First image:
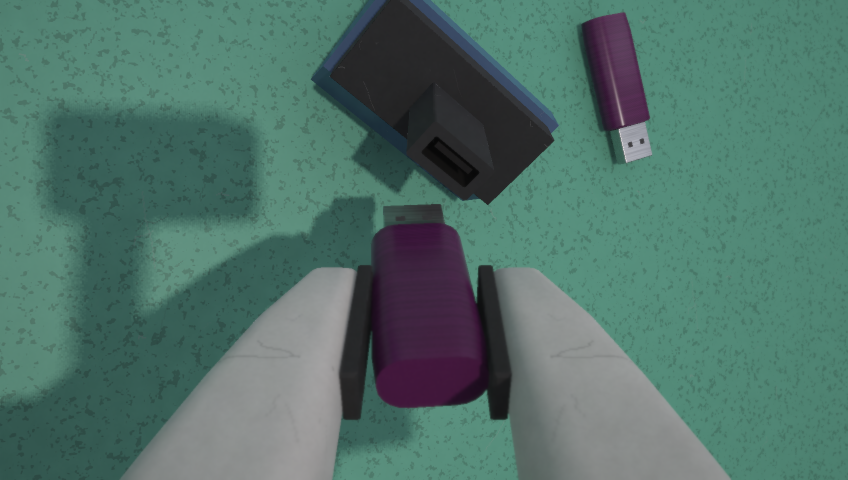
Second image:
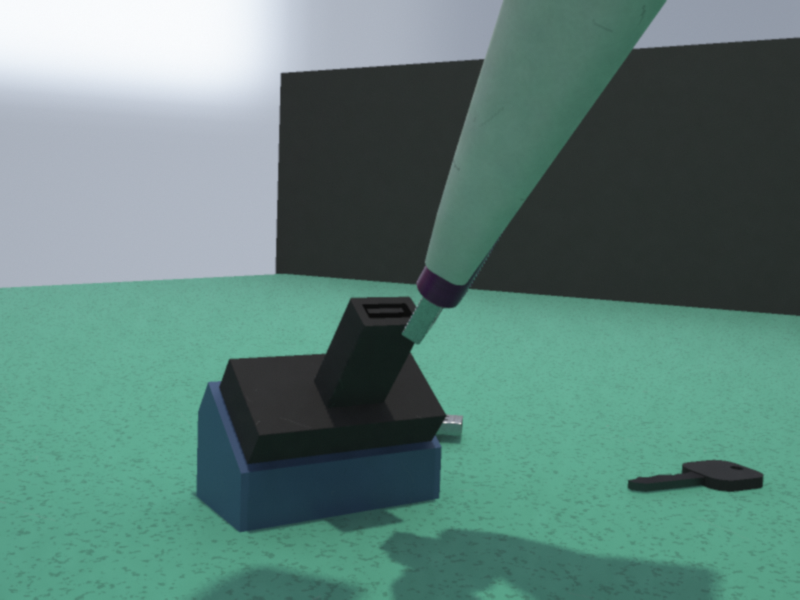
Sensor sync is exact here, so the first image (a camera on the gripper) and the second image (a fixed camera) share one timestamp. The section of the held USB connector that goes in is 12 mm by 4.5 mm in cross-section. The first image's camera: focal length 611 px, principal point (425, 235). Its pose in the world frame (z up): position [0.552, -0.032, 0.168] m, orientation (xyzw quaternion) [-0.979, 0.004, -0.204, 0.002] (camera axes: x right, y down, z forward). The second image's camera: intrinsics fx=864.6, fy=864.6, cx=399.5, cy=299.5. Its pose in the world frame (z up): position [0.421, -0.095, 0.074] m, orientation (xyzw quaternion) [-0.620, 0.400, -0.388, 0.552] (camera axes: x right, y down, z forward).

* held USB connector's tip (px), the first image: (412, 213)
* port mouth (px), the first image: (450, 162)
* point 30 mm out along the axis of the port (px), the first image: (457, 233)
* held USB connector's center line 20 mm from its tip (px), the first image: (418, 268)
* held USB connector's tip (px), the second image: (418, 328)
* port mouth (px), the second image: (388, 310)
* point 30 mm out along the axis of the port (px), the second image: (437, 209)
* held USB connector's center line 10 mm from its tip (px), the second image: (437, 294)
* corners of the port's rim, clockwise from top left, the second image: (361, 304), (406, 303), (414, 317), (369, 318)
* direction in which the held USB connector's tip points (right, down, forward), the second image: [-0.41, 0.75, 0.52]
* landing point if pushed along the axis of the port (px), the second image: (408, 347)
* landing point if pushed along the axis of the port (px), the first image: (412, 200)
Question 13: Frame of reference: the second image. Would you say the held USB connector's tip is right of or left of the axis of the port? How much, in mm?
8.0 mm right
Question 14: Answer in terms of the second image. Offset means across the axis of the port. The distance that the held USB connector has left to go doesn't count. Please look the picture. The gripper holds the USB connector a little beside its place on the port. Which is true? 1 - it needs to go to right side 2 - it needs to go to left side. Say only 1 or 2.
2
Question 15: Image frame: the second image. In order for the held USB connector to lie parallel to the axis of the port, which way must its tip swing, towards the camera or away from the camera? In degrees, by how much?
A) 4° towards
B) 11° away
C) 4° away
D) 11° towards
C
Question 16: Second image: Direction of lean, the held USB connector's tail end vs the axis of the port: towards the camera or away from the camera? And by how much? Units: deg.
4° away
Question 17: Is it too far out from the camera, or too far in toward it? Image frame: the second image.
Too far in toward the camera, 9.0 mm.
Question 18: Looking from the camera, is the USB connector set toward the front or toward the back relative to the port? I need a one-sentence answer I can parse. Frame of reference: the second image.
It is set toward the front.
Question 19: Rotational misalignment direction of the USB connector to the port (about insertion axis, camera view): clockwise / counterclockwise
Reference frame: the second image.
counterclockwise
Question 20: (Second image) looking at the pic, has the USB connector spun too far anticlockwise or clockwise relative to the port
anticlockwise
